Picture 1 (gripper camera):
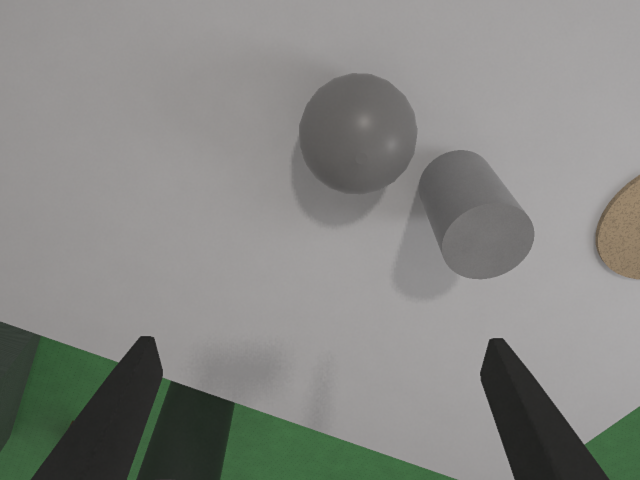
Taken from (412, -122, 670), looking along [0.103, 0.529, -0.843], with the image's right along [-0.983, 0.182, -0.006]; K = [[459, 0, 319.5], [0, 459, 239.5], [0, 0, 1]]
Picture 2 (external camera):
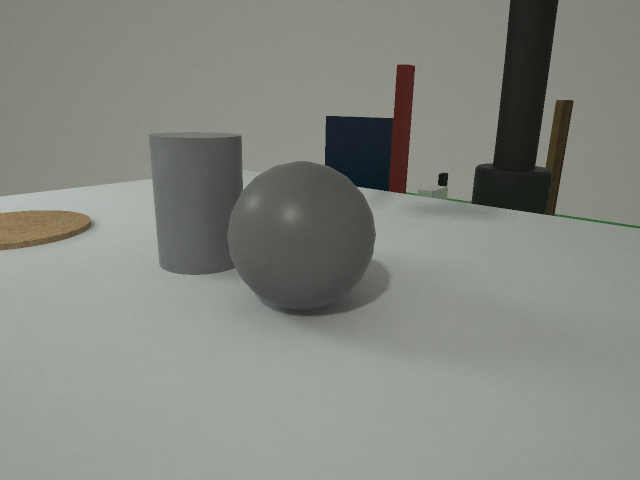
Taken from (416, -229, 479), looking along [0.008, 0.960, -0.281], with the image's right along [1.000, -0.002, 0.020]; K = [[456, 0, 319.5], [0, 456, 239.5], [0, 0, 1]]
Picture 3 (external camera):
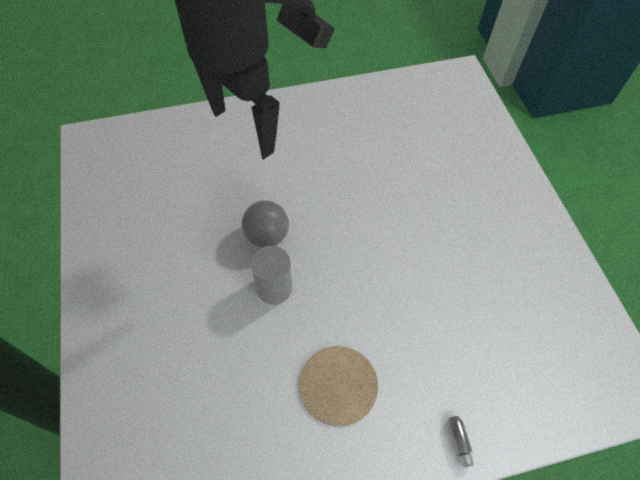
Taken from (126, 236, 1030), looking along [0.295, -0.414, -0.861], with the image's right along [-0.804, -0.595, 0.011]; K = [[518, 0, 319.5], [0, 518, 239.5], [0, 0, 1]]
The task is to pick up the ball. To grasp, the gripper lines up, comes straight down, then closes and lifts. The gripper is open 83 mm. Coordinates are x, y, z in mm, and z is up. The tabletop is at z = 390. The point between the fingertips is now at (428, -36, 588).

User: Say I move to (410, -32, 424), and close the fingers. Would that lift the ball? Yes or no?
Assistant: Yes

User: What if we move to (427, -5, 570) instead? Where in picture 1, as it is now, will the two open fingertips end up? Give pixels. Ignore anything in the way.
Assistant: (213, 379) and (471, 381)

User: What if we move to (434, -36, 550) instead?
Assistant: (178, 269) and (433, 271)

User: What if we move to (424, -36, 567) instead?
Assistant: (194, 300) and (480, 302)

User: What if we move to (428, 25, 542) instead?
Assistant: (247, 374) and (450, 375)

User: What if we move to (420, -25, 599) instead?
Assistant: (194, 415) and (534, 417)

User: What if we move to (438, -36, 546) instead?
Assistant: (170, 264) and (418, 265)

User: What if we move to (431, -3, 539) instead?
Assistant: (222, 319) and (439, 320)
